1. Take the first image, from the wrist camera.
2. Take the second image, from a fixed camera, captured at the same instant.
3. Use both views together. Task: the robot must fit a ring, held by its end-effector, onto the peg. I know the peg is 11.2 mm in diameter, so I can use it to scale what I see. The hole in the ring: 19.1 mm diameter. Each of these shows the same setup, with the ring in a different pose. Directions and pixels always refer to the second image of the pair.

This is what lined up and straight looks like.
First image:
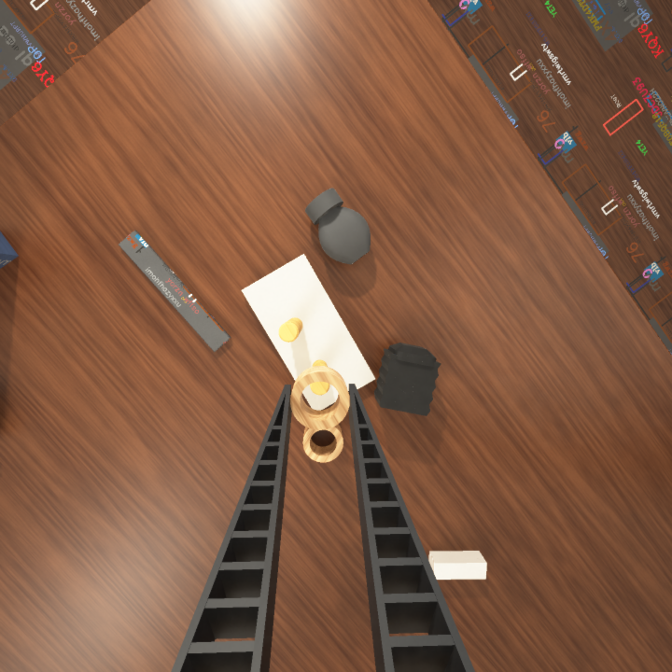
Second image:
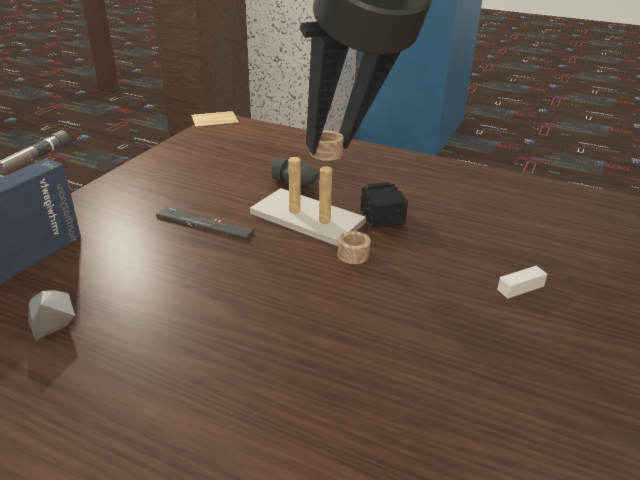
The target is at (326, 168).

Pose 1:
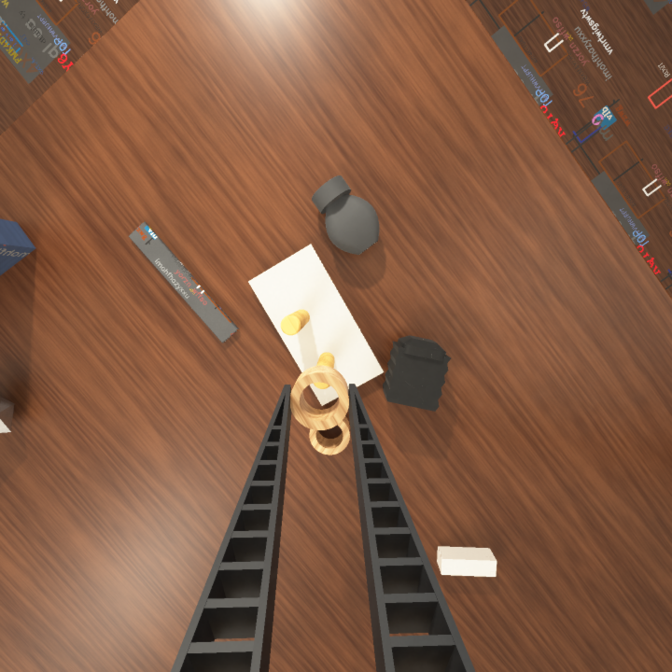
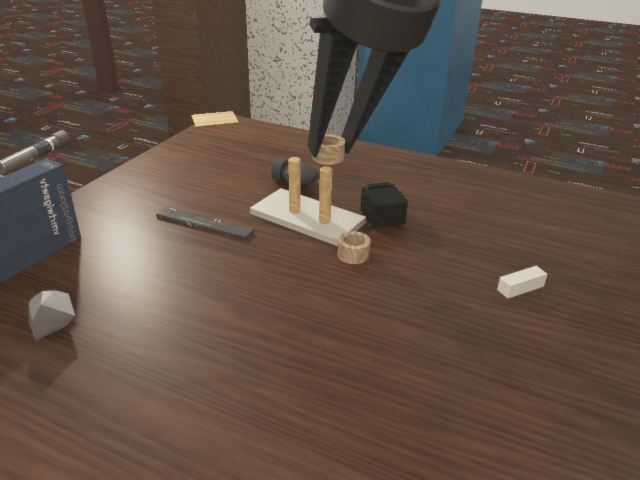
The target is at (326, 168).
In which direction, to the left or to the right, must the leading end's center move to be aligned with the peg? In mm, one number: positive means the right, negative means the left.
-2
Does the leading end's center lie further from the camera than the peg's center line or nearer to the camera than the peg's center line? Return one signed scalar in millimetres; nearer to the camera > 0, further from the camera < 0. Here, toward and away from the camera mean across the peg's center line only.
3
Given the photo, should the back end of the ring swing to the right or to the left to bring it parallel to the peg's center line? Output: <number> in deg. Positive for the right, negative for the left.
0
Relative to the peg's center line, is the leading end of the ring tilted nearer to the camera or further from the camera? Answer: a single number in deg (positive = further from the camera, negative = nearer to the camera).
0
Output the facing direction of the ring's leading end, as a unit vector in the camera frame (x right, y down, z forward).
[-0.02, 0.84, 0.54]

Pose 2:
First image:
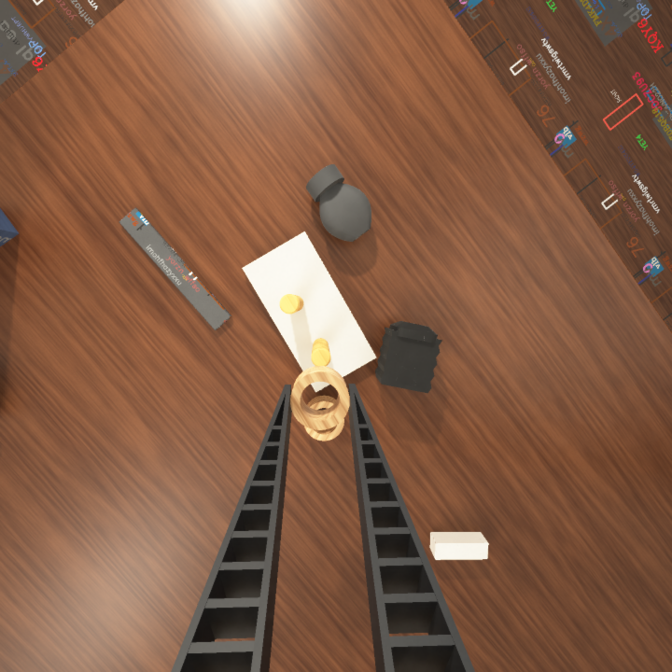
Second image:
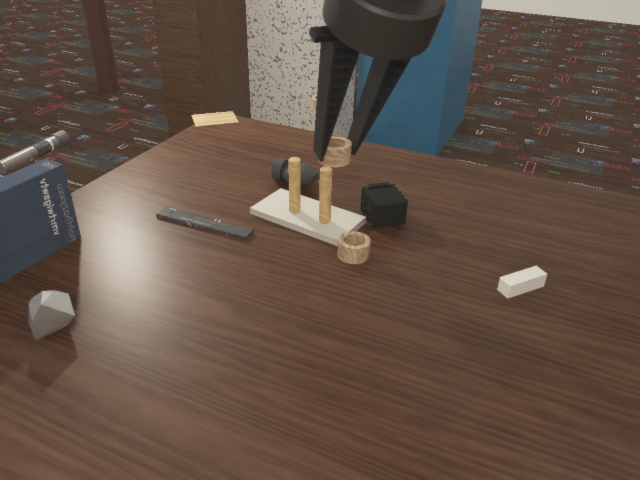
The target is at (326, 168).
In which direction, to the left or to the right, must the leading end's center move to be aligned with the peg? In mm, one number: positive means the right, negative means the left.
-7
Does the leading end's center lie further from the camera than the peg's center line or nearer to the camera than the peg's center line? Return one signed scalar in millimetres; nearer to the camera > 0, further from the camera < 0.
14
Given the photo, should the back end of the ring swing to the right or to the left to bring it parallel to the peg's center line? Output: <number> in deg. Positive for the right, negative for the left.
0
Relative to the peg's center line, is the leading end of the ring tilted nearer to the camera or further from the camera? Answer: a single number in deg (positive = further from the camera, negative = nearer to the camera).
0
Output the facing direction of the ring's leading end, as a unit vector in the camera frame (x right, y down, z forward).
[-0.02, 0.84, 0.55]

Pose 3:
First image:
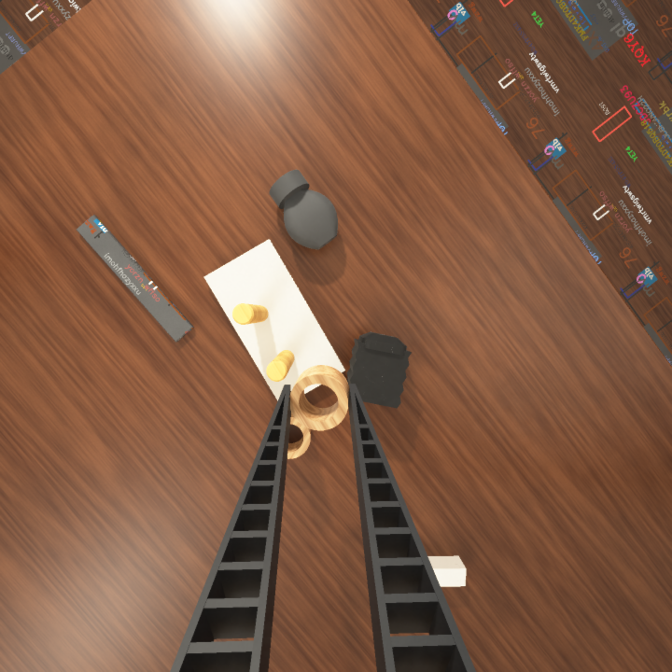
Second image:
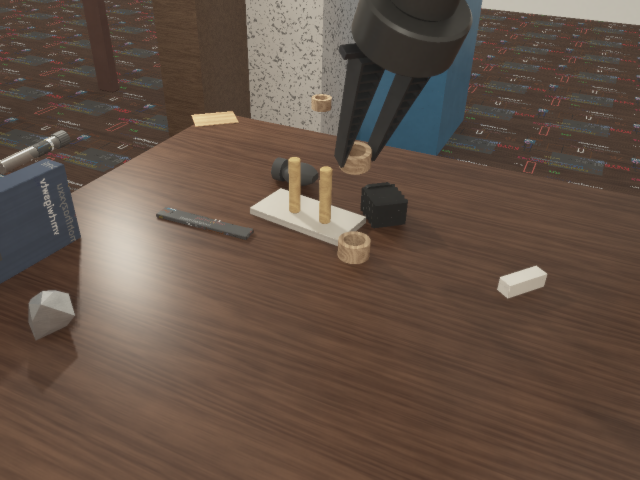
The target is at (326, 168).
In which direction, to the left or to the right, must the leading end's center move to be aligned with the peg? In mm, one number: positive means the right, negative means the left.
-26
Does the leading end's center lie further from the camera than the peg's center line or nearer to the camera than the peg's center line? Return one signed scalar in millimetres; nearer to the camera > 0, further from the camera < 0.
-3
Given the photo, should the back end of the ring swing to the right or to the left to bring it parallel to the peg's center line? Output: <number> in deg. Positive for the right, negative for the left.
2
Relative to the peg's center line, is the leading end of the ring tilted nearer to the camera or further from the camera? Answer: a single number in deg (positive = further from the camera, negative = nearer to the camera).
11
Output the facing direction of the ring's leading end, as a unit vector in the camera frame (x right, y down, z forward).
[0.02, 0.73, 0.69]
